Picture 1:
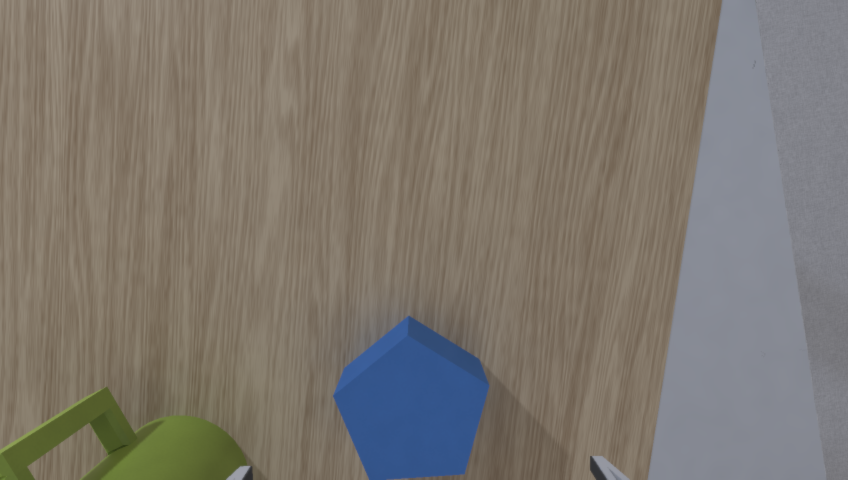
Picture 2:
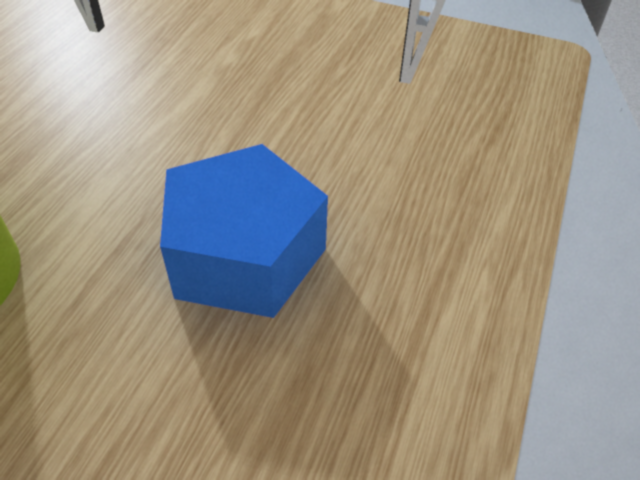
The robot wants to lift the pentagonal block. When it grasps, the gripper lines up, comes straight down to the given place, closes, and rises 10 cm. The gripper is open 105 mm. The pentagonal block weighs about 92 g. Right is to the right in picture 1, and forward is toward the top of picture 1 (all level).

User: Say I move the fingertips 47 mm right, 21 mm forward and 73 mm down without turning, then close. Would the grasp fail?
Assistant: Yes

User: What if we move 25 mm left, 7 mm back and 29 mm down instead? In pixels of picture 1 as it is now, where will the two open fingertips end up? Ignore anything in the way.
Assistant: (213, 445) and (495, 437)

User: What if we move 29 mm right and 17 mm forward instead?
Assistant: (346, 420) and (685, 411)

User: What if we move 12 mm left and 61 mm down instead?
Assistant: (273, 390) and (512, 384)

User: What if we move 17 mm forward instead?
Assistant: (250, 420) and (591, 410)

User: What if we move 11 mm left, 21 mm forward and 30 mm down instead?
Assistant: (247, 370) and (532, 362)
